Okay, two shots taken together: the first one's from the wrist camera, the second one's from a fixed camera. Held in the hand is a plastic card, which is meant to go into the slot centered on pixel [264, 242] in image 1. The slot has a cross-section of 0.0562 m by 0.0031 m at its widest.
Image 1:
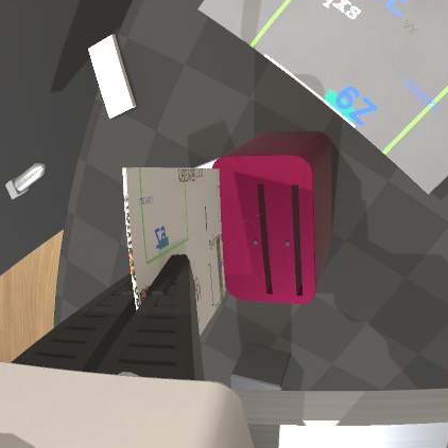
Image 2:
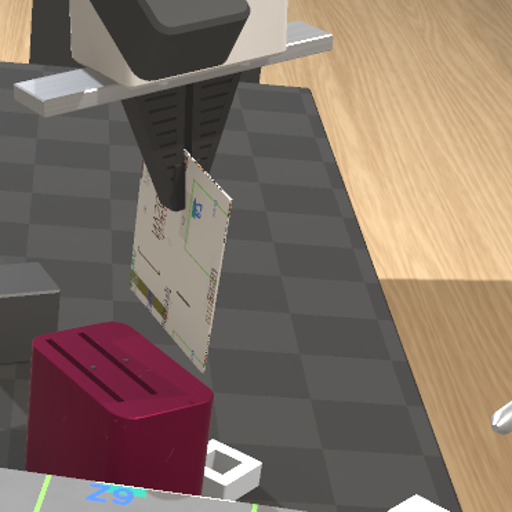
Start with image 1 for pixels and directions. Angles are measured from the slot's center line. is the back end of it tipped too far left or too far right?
right
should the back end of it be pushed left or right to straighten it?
left
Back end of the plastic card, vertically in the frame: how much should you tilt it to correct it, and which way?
15°, down
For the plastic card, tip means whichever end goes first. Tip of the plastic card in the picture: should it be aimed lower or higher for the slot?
higher
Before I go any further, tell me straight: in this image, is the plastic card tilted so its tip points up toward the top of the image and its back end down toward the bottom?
No
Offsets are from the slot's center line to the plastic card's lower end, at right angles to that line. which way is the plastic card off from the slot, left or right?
left
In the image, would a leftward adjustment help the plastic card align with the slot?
No
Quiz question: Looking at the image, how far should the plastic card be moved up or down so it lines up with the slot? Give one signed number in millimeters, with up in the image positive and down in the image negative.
-12.2 mm
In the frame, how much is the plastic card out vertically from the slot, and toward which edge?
12.2 mm, toward the top edge
